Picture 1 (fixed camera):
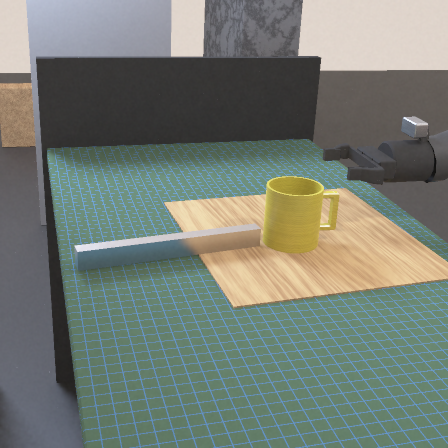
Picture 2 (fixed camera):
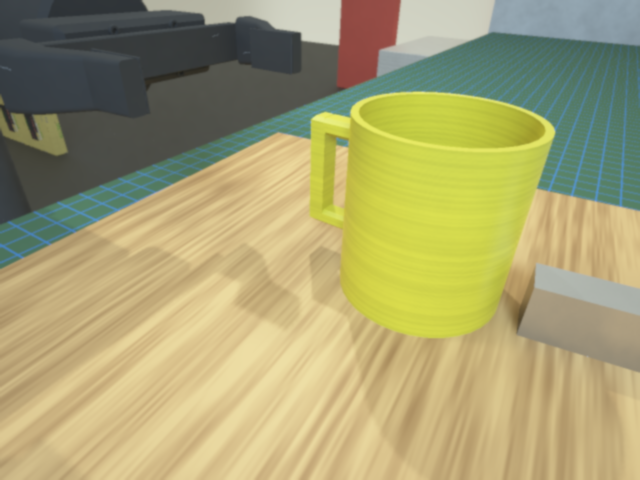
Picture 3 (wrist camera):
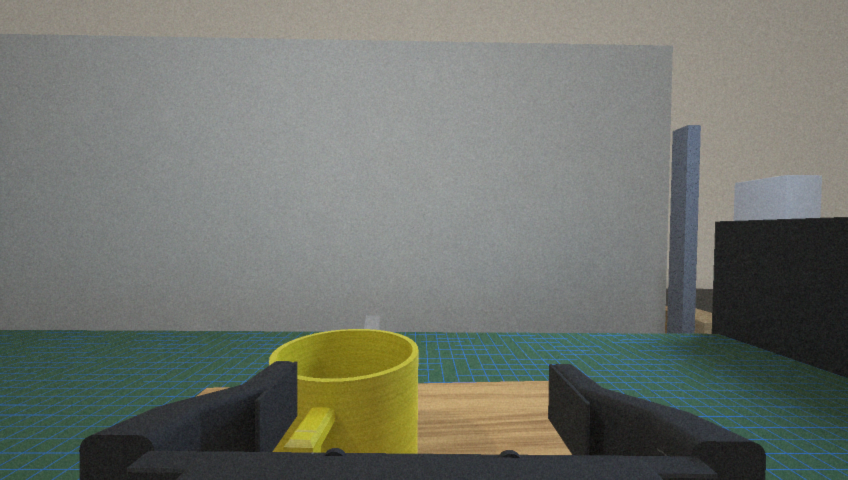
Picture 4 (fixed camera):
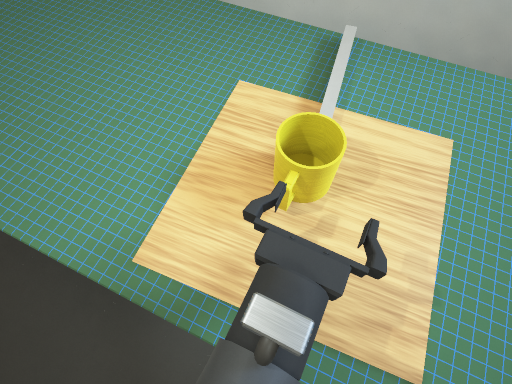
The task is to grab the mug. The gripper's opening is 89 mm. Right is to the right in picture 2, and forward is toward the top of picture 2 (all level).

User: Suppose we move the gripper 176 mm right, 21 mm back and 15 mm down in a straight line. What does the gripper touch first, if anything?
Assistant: The mug
